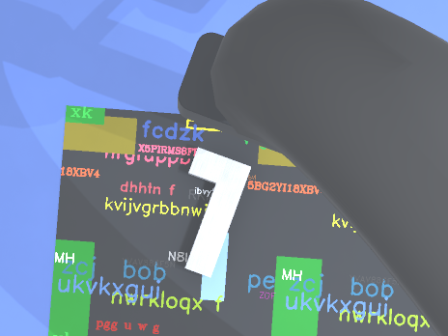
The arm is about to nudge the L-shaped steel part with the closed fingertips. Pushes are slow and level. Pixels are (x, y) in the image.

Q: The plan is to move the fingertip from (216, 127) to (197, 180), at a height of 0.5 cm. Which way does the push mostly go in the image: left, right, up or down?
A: down

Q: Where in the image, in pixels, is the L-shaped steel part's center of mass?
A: (215, 207)

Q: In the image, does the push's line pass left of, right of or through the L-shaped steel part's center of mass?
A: Left of it

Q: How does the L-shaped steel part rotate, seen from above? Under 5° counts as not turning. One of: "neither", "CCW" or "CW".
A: CCW
